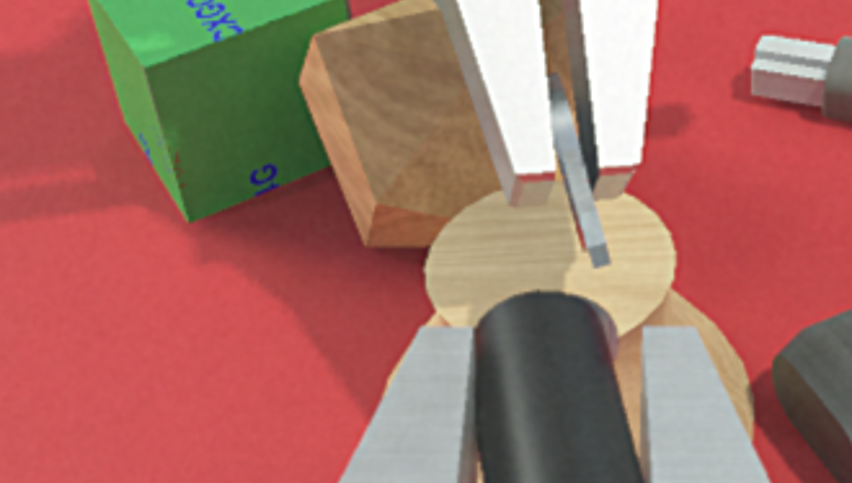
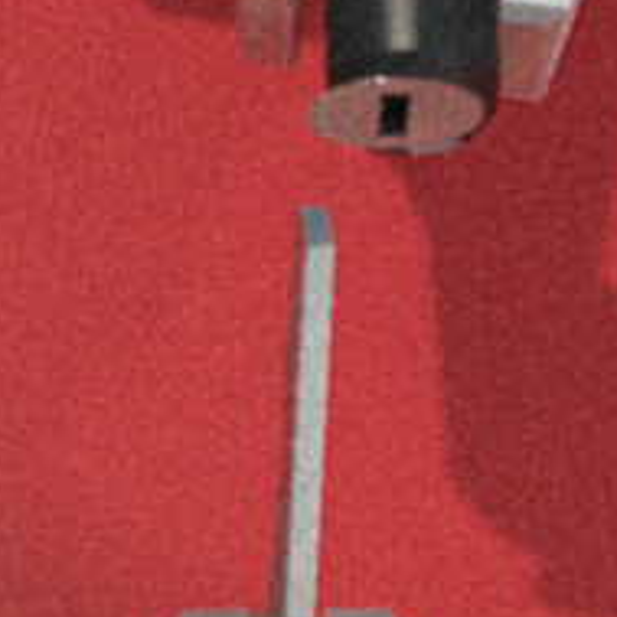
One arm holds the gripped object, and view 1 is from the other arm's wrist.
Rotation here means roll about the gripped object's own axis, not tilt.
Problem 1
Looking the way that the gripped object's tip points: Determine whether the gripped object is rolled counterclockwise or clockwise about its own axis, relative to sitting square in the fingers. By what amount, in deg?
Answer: clockwise, 11 degrees

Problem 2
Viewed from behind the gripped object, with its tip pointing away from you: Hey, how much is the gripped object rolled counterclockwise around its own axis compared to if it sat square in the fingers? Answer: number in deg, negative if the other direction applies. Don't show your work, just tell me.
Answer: -11

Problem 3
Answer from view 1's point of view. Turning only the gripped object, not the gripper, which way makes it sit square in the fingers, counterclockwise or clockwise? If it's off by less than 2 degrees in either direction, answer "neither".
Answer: clockwise

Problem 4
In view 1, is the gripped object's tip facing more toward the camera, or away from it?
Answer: toward

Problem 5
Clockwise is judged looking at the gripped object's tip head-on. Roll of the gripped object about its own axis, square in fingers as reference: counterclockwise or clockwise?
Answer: counterclockwise
